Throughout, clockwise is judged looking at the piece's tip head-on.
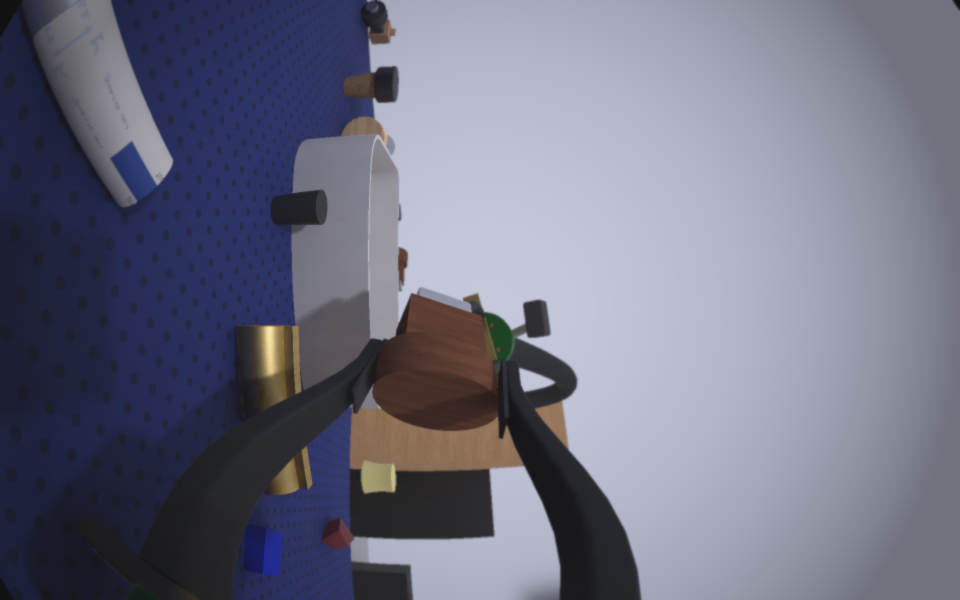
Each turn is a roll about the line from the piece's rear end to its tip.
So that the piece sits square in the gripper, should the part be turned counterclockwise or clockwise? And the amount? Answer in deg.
17.7° clockwise
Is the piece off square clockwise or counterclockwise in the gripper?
counterclockwise
